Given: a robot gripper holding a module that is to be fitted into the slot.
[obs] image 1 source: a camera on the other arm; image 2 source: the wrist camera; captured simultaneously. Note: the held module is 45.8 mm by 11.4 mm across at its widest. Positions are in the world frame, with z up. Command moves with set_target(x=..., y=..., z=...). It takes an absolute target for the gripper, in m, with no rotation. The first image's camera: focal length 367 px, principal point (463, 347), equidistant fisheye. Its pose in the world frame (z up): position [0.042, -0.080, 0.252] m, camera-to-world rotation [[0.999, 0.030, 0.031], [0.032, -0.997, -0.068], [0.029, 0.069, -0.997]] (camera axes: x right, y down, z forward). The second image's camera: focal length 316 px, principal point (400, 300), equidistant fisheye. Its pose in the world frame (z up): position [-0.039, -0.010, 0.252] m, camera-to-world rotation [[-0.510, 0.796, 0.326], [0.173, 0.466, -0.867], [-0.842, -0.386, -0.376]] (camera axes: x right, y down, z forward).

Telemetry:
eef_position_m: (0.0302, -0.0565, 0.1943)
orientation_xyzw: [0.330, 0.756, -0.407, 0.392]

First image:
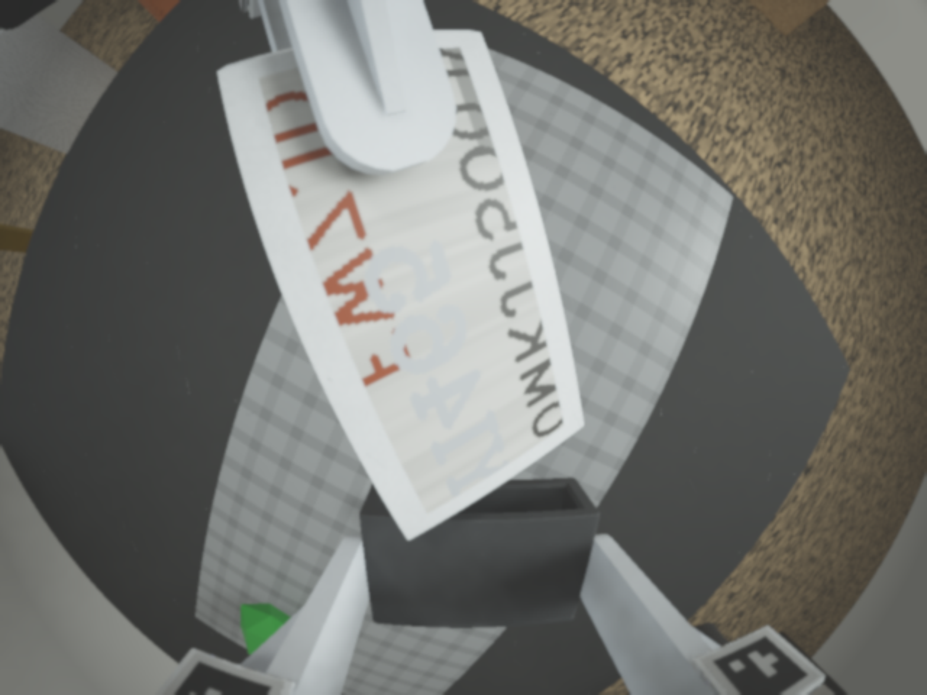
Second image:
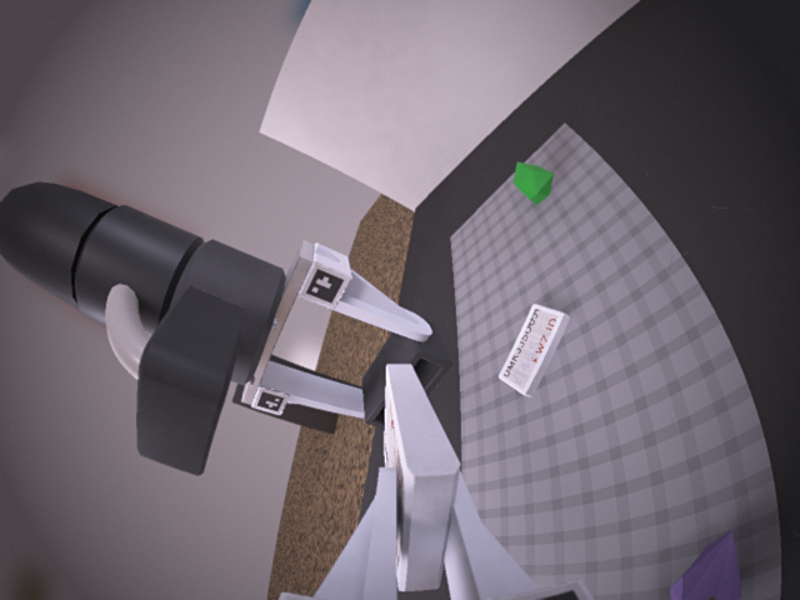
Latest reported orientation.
[0.330, 0.756, -0.407, 0.392]
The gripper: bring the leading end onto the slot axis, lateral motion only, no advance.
set_target(x=0.0285, y=-0.0563, z=0.1880)
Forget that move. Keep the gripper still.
set_target(x=0.0302, y=-0.0565, z=0.1943)
